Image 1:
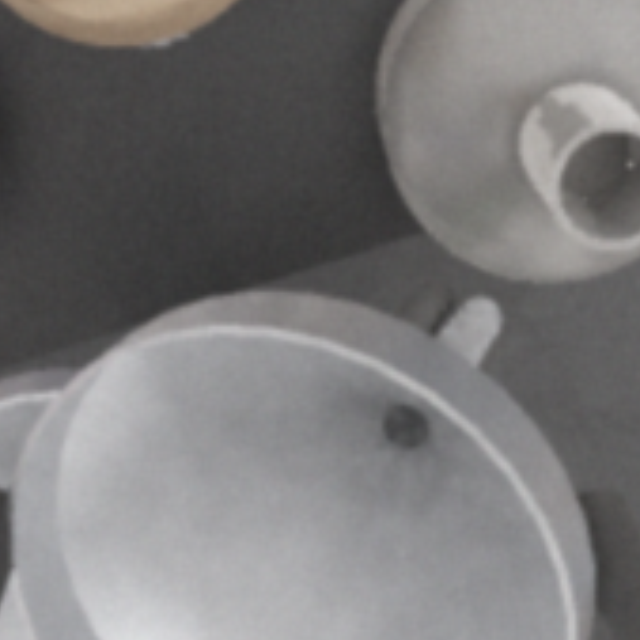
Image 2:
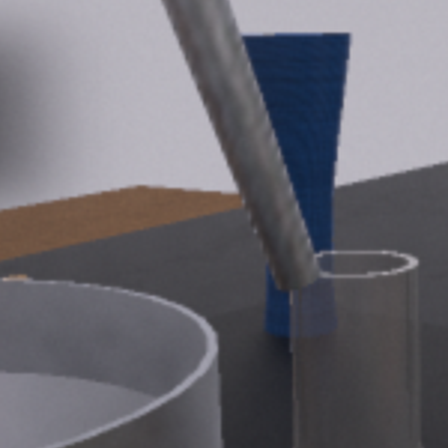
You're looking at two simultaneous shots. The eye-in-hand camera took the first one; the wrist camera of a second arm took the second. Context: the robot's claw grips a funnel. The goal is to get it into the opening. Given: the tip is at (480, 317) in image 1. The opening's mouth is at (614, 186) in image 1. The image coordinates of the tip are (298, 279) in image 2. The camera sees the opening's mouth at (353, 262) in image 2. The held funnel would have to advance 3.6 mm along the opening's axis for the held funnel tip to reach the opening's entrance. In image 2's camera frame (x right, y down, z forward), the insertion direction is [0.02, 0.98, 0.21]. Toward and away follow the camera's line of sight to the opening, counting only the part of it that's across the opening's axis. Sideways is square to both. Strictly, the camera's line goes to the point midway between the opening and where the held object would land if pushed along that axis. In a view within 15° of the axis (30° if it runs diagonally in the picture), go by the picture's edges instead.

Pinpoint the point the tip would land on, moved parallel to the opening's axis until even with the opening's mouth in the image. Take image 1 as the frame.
(478, 309)
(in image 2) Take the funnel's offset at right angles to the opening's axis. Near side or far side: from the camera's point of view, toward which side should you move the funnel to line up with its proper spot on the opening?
Far side
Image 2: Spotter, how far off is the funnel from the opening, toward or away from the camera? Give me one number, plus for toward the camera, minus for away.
+28 mm
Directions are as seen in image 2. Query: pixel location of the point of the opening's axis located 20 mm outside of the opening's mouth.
(351, 137)
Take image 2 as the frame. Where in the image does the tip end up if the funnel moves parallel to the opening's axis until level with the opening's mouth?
(299, 304)
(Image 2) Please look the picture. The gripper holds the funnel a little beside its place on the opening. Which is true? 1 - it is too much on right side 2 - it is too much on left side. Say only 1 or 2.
2
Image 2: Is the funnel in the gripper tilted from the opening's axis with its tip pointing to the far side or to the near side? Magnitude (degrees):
far side, 11 deg
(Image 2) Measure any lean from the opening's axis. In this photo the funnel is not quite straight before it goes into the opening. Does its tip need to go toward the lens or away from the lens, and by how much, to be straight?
Toward the lens, 11°
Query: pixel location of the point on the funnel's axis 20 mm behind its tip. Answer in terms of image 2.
(249, 145)
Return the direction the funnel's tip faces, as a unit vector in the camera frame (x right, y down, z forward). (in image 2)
[0.31, 0.87, 0.38]
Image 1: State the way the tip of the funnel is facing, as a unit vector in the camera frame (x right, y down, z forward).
[0.35, -0.29, 0.89]
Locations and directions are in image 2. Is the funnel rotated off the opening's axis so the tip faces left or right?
right
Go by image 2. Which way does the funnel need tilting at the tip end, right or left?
Left
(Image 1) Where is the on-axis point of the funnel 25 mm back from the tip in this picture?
(439, 377)
